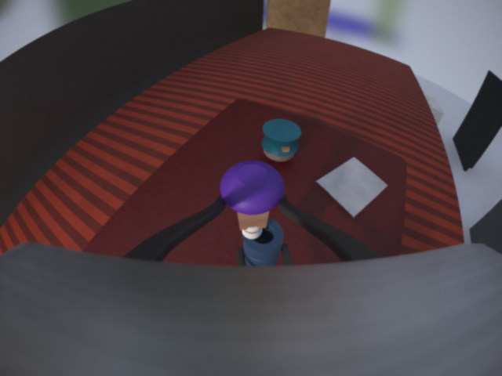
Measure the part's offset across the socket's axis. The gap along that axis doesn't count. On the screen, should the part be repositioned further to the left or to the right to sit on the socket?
It should be repositioned further to the right.
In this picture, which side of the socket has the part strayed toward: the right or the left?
It has strayed toward the left.
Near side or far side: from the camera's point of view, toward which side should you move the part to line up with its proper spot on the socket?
Near side
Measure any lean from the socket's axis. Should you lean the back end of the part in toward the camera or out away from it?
away
